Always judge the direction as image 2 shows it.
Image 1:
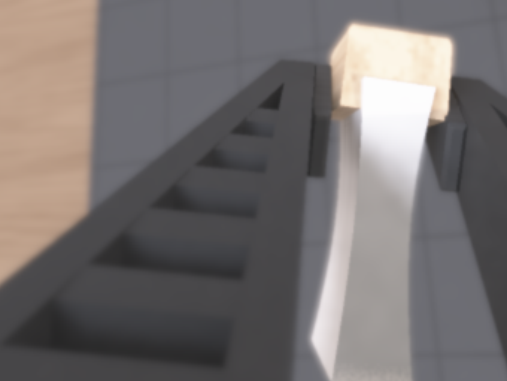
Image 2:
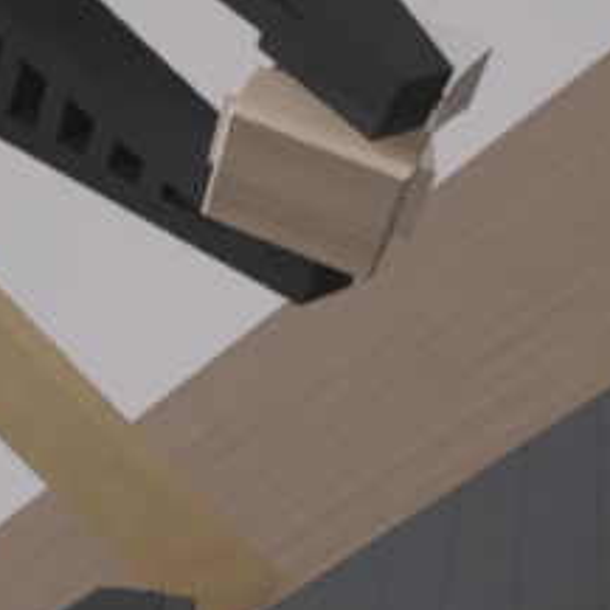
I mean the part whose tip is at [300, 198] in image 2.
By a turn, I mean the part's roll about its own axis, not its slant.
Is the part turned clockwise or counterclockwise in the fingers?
counterclockwise
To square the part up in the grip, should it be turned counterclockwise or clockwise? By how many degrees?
clockwise, 4 degrees
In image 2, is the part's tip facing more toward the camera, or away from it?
toward
